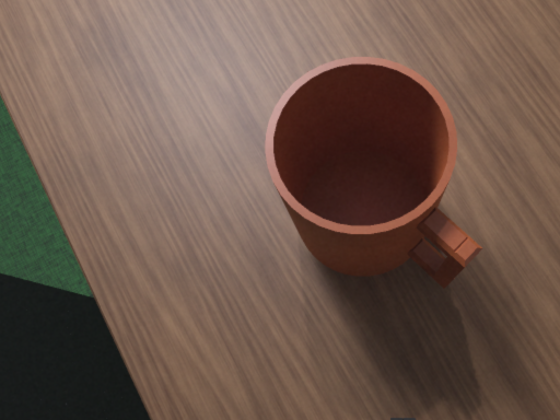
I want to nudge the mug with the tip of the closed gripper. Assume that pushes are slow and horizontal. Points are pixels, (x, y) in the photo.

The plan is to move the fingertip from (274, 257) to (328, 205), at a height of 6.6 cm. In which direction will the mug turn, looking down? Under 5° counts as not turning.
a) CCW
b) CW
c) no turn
c
